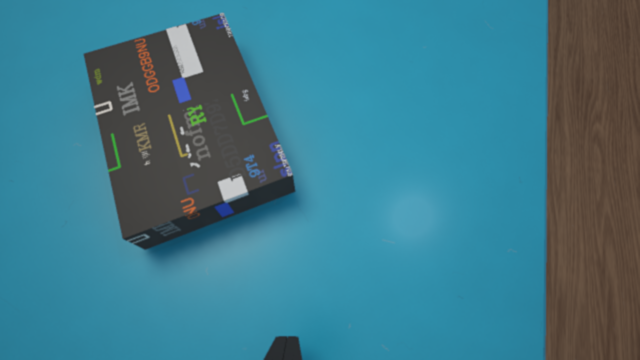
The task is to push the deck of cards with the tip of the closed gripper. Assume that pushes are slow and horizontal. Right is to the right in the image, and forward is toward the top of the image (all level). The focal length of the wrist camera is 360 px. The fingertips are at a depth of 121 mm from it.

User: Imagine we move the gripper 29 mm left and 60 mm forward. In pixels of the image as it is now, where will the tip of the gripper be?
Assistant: (219, 184)

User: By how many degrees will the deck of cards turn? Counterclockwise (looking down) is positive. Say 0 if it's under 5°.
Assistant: 0

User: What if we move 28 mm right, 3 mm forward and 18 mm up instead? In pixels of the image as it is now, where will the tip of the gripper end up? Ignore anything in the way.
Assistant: (380, 340)
